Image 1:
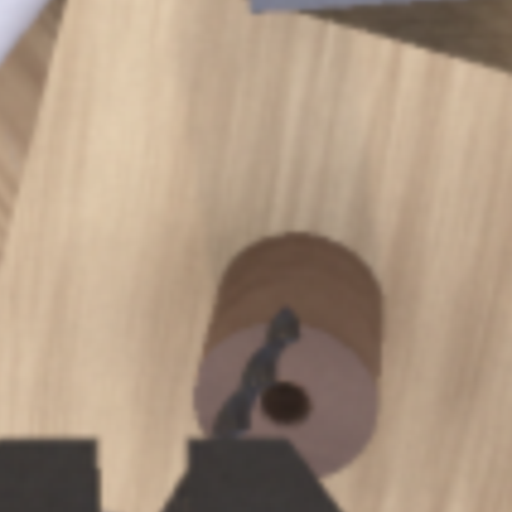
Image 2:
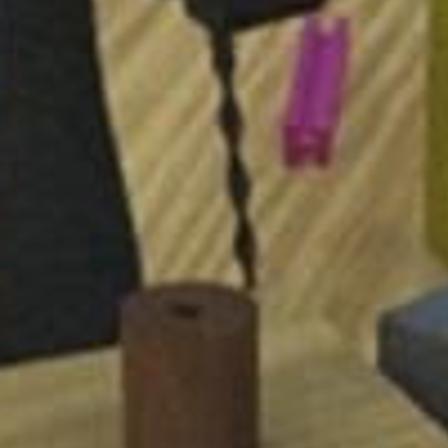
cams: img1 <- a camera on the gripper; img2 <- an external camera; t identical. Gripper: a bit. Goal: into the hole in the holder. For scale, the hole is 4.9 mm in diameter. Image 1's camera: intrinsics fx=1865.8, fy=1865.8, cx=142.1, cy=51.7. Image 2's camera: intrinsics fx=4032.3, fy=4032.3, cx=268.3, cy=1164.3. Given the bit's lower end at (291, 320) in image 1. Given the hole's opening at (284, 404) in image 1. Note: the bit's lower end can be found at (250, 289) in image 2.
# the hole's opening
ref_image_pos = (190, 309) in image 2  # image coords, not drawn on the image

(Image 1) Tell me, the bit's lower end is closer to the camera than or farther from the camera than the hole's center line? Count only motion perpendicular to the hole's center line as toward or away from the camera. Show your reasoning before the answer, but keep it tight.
Image 1: leading end at (291, 320), hole at (284, 404)
Image 2: leading end at (250, 289), hole at (190, 309)
Let g be the gap along the axis, d the offset away from image 1's camera, and s the offset to the right in image 1
s ≈ -0.7 mm
In image 1 it looks -8.0 mm out along the axis: 0.53 g + 0.85 d = -8.0
In image 2 it looks 2.5 mm out along the axis: 0.91 g - 0.2 d - 0.35 s = 2.5
Solving: g = 0.4 mm, d = -9.6 mm
Final answer: Closer
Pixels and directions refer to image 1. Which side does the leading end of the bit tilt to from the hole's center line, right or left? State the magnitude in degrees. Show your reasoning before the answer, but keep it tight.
Leading end at (291, 320)
10 mm back along its center line: (262, 371)
If it were straight, that would be at (282, 374)
The difference has a component of 20.3 px left
At about 10.93 px/mm, that's 20.3 / 10.93 = 1.9 mm
Its rear end leans asin(1.9 / 10) = 11° that way, so its leading end points right
Final answer: 11° right
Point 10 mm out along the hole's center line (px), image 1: (276, 461)
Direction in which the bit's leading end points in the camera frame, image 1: [0.33, -0.34, 0.88]
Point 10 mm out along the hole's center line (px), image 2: (189, 236)
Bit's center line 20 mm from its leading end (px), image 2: (232, 137)
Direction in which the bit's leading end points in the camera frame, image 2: [0.11, 0.88, 0.46]
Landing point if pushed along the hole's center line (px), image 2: (250, 291)
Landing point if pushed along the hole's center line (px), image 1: (291, 319)
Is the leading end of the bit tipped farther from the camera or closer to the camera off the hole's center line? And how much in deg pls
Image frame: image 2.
9° closer
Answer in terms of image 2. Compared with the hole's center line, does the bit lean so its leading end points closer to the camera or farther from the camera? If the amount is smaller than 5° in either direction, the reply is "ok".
Closer
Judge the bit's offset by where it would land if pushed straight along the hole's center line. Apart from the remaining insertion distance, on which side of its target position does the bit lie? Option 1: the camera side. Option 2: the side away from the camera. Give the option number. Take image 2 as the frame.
2
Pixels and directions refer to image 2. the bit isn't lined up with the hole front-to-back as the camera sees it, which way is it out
back, away from the camera
